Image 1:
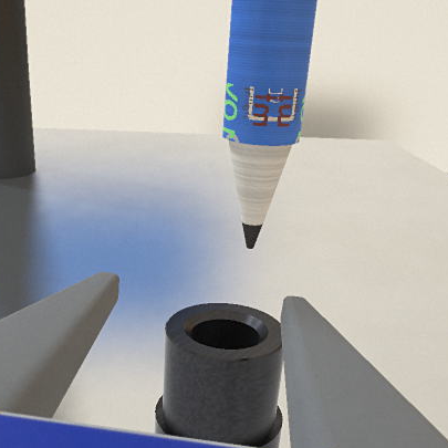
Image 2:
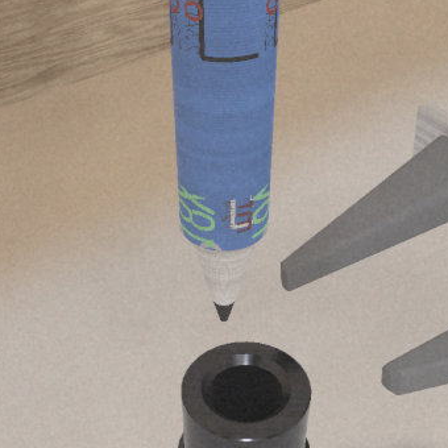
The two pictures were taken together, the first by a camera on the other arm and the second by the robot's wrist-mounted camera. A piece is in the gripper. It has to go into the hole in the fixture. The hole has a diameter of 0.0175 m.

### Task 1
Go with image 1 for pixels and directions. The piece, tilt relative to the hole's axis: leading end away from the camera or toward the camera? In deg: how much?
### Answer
0 degrees
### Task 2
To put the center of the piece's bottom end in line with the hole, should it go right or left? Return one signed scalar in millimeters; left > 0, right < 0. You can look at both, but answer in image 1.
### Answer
+4.1
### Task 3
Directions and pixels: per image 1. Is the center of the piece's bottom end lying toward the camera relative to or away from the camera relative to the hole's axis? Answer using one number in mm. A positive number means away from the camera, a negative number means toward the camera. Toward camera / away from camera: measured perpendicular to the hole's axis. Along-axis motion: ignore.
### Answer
+3.6
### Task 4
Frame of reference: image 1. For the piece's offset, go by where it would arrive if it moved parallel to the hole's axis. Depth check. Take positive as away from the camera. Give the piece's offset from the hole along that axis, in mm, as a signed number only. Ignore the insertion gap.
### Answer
+3.6
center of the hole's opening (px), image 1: (225, 328)
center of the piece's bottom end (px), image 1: (250, 247)
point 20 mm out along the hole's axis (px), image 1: (232, 253)
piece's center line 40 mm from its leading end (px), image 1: (267, 66)
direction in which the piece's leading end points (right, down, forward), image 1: [-0.04, 0.88, 0.47]
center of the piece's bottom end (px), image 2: (224, 319)
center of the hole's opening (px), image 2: (246, 387)
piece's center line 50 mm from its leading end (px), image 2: (224, 105)
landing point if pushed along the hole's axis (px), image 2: (224, 381)
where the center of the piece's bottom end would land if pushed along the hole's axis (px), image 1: (242, 323)
